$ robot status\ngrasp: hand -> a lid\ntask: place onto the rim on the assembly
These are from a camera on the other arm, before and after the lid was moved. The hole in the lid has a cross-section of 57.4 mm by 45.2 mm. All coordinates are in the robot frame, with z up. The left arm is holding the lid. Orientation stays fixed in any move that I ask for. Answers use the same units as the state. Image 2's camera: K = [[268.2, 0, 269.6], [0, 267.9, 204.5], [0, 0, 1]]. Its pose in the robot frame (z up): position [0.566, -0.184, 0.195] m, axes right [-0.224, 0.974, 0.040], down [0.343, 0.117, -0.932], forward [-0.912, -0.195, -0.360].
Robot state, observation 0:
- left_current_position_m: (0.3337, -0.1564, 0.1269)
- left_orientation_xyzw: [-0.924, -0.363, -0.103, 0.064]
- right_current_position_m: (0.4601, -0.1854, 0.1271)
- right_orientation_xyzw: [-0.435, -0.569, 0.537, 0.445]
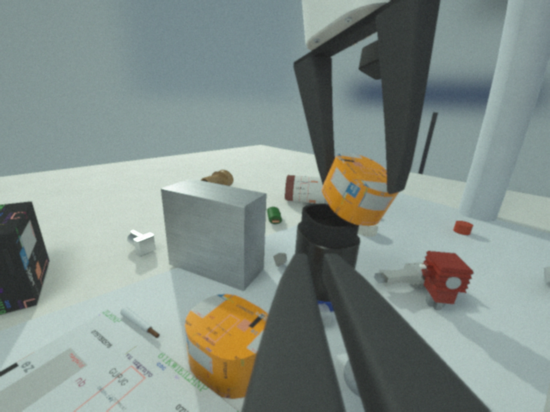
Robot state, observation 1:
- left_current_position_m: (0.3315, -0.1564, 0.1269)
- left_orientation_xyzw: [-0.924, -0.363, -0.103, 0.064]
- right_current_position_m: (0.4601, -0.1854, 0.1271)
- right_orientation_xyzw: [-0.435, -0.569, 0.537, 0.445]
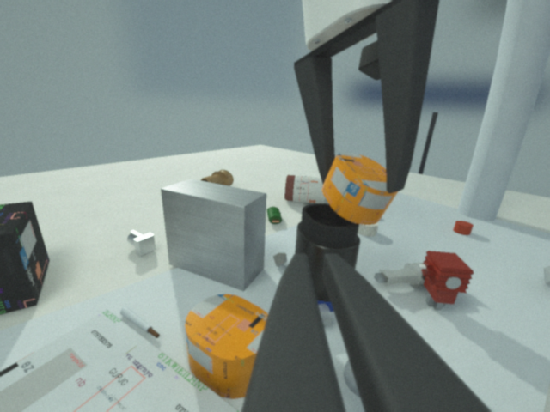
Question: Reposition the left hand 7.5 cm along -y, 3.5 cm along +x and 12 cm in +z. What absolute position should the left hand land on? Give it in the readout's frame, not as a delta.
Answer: (0.3665, -0.2314, 0.2469)
